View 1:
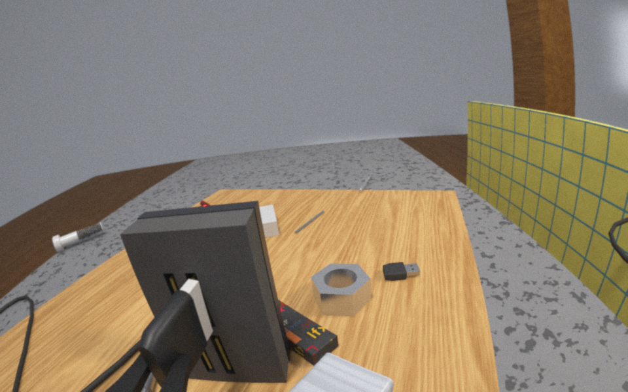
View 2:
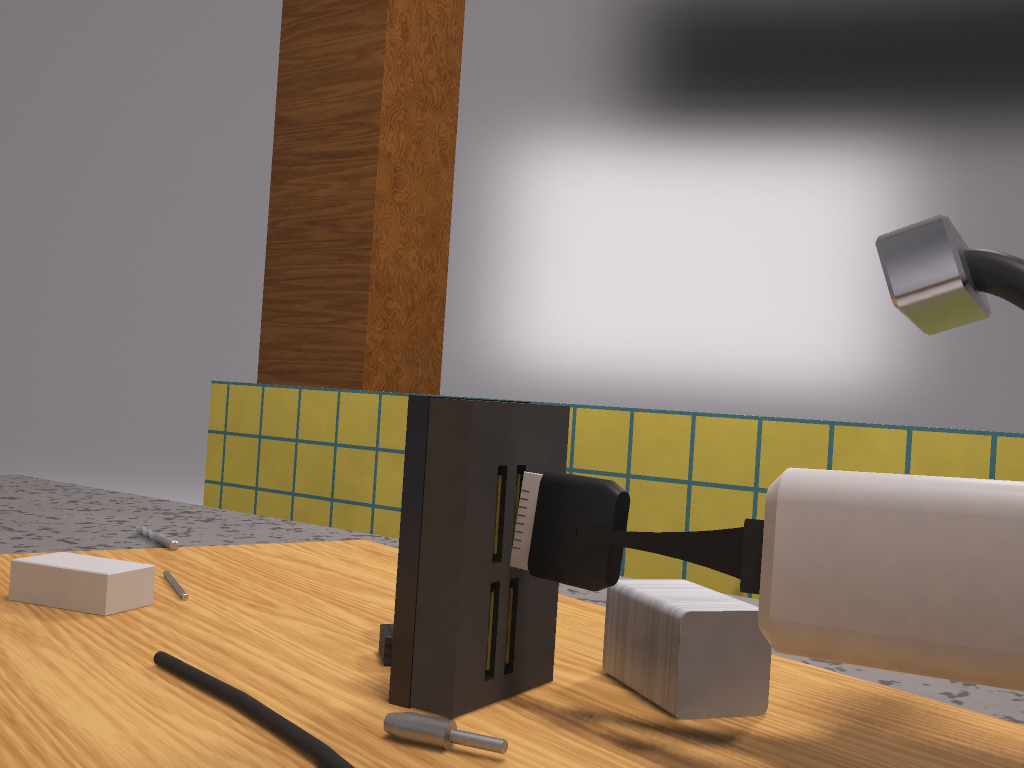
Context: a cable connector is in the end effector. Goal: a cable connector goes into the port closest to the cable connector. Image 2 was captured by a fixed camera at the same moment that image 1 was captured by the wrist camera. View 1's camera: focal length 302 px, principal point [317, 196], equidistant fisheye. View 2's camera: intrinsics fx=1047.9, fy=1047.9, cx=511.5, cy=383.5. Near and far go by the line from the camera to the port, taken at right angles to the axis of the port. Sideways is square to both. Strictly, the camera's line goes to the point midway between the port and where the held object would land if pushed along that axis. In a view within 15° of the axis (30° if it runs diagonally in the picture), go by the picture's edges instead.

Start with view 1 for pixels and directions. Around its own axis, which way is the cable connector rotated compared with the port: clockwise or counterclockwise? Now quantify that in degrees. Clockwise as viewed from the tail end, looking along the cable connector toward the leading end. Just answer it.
clockwise, 6°

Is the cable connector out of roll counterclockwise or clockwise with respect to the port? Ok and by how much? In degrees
clockwise, 6°

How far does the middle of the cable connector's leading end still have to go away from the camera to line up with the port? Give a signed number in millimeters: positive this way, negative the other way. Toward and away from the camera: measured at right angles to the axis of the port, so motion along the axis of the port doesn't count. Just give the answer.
-1.6

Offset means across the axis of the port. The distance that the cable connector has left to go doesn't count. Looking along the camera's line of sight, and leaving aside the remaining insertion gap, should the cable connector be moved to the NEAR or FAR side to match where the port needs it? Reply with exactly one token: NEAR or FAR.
NEAR

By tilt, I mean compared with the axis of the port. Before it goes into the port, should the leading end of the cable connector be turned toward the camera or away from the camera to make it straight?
away

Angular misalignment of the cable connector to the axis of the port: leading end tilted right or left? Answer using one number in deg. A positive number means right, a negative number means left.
7

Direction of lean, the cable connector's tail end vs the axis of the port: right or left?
left
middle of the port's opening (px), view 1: [200, 301]
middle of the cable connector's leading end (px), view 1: [201, 306]
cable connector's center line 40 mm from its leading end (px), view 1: [159, 368]
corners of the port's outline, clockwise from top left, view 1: [184, 273], [195, 272], [215, 327], [205, 326]
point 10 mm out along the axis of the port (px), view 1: [193, 315]
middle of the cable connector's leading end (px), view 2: [521, 519]
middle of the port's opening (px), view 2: [518, 512]
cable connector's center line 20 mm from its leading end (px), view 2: [565, 528]
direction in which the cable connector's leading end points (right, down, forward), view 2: [-0.73, -0.06, 0.68]
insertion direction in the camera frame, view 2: [-0.84, -0.05, 0.54]
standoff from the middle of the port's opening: 1.2 mm
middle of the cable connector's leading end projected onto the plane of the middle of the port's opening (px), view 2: [518, 518]
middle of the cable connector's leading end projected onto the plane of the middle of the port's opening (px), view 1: [202, 305]
